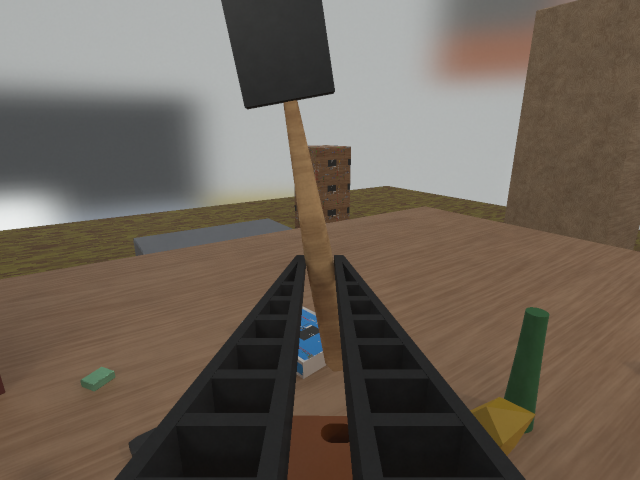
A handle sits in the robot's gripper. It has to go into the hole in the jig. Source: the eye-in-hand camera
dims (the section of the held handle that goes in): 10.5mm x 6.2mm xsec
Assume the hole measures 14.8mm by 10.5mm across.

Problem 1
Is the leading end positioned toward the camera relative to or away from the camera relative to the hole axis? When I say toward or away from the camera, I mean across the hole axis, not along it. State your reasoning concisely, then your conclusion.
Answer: Leading end at [338, 368], hole at [338, 432]
Gap along the axis ≈ 28.0 mm
Pushed straight in, it lands at [337, 422]
Its miss has a component of 10.8 px away from the camera
Scale that way ≈ 1.81 px/mm
Offset = 10.8 / 1.81 = 6.0 mm
=> away
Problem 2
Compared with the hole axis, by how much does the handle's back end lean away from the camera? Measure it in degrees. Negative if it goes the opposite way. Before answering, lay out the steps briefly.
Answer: If it were straight, the handle would be seen about 54° from end-on
It's seen about 52° from end-on
Its back end leans 54 - 52 = 2° toward the camera, so its leading end points away from the camera
=> -2
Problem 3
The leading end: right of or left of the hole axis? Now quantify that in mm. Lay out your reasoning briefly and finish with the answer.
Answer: Leading end at [338, 368], hole at [338, 432]
Gap along the axis ≈ 28.0 mm
Pushed straight in, it lands at [337, 422]
Its miss has a component of 0.3 px left
Scale that way ≈ 2.31 px/mm
Offset = 0.3 / 2.31 = 0.1 mm
=> left, 0.1 mm
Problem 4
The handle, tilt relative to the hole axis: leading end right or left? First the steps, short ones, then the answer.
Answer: Leading end at [338, 368]
50 mm back along its center line: [318, 258]
If it were straight, that would be at [340, 255]
The difference has a component of 21.8 px left
At about 2.64 px/mm, that's 21.8 / 2.64 = 8.3 mm
Its back end leans asin(8.3 / 50) = 10° that way, so its leading end points right
=> right
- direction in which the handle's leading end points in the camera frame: [0.17, 0.94, 0.31]
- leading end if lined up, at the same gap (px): [339, 377]
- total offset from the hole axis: 6.0 mm
